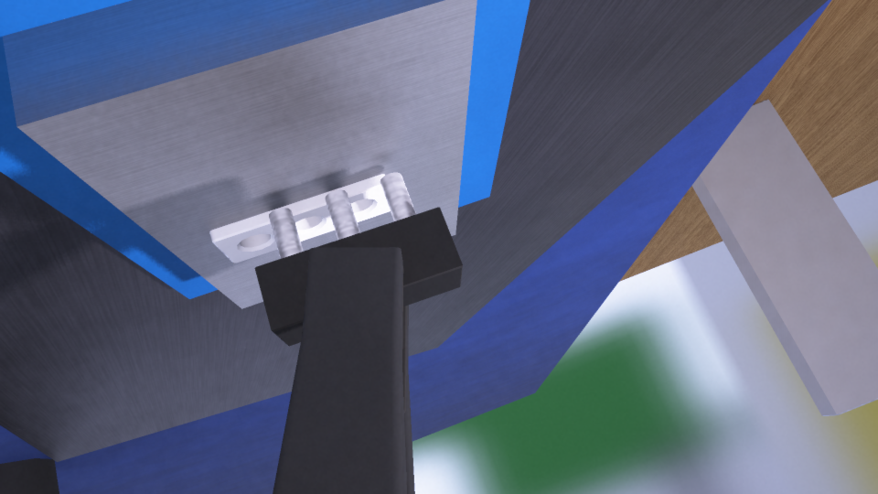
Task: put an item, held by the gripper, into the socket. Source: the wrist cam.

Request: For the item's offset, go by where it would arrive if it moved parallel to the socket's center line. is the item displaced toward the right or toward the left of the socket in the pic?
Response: toward the right
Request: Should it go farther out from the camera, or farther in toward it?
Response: Farther out from the camera, 10.8 mm.
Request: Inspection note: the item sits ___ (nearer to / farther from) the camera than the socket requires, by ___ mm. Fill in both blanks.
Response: Nearer to, 10.8 mm
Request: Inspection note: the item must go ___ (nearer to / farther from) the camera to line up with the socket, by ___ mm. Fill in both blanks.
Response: Farther from, 10.8 mm
